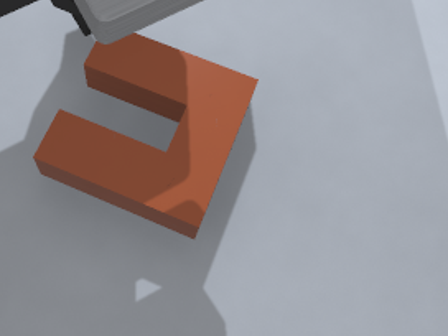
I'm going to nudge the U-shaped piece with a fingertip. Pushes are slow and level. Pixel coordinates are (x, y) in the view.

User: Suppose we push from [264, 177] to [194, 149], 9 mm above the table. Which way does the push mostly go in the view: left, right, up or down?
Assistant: left

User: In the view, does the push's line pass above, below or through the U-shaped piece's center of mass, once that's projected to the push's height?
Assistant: Through it

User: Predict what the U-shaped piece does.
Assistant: It slides along with almost no turn.
